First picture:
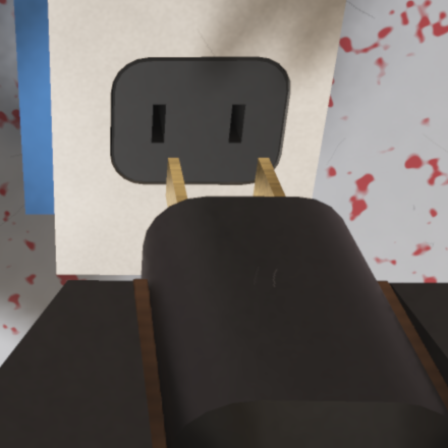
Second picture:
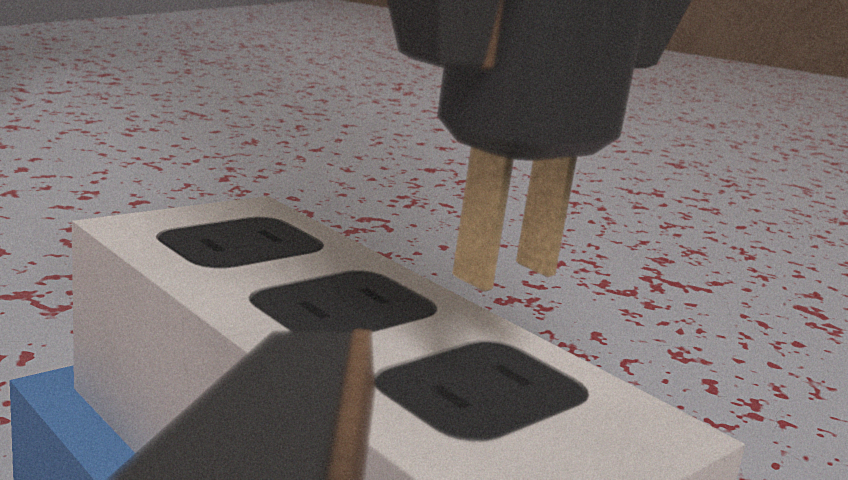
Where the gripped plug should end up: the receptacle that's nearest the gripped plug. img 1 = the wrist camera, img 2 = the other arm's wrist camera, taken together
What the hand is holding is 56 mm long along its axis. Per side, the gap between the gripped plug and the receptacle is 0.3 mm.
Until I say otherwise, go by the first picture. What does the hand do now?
Move the gripped plug 0.7 mm left and 0.6 mm closer to the camera. Then push it straight in.
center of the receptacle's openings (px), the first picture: [197, 123]
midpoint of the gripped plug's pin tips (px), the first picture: [215, 176]
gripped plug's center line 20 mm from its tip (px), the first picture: [240, 255]
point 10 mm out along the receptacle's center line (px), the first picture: [204, 151]
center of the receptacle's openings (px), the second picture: [482, 385]
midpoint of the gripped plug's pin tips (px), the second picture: [504, 276]
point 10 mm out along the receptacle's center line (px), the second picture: [491, 322]
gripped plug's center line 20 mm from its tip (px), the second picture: [527, 136]
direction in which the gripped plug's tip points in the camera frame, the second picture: [-0.13, 0.94, 0.32]
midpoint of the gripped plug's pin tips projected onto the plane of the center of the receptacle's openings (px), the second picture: [487, 385]
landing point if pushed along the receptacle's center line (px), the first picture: [202, 126]
